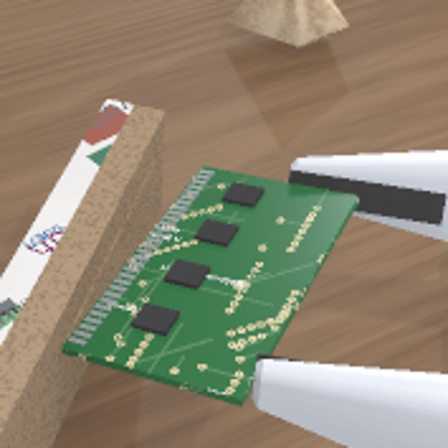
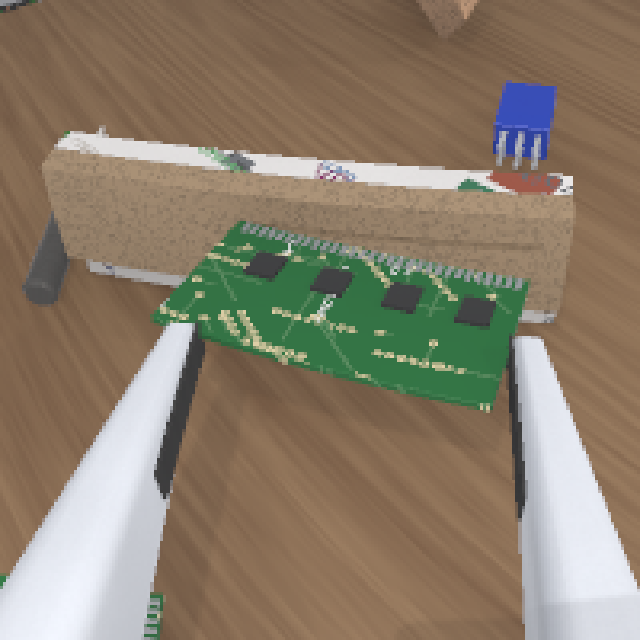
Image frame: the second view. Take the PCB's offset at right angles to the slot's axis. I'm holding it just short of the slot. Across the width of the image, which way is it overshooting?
To the left.
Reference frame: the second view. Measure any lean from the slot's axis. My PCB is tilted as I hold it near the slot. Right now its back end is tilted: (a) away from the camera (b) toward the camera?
b
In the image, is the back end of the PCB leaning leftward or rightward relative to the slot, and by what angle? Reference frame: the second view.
Leftward, 11°
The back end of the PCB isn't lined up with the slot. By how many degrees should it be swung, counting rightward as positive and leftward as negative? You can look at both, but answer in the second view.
+11°
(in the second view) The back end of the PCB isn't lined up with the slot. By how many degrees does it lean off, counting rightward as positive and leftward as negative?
-11°
